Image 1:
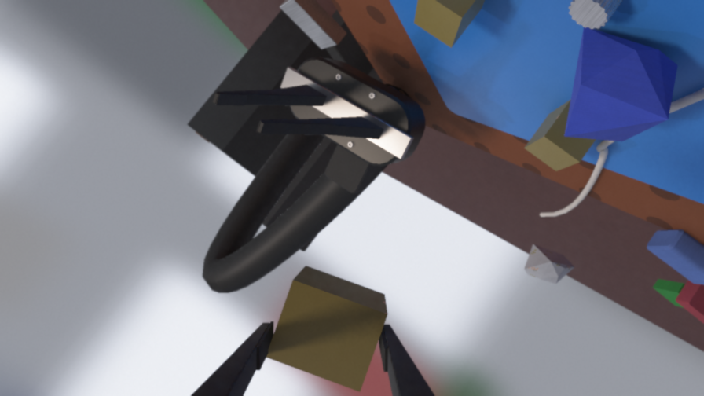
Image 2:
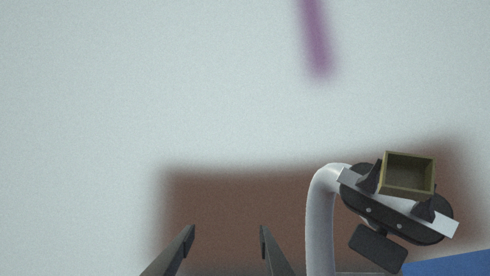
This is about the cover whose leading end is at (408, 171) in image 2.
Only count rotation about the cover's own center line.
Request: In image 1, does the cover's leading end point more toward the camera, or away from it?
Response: Away
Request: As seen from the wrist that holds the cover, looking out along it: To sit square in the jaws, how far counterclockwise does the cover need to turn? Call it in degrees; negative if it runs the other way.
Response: 19
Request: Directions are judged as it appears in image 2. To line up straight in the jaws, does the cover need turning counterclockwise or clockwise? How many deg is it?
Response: Clockwise, 19°
